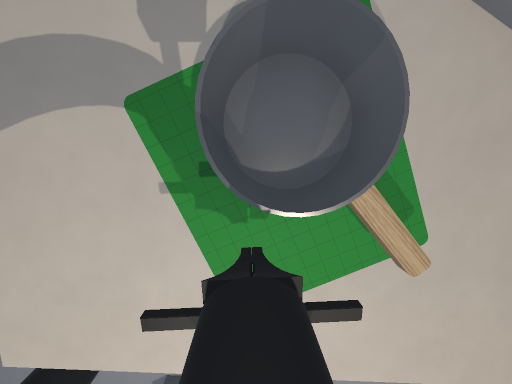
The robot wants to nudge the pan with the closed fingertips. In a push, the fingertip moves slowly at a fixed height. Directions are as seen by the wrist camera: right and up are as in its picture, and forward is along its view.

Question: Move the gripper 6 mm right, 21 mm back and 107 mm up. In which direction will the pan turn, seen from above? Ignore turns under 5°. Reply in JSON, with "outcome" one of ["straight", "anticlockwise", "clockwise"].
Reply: {"outcome": "clockwise"}

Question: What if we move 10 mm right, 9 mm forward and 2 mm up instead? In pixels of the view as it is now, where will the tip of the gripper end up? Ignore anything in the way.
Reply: [263, 250]

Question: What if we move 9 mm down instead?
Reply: [251, 266]

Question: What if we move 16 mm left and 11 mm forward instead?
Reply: [235, 252]
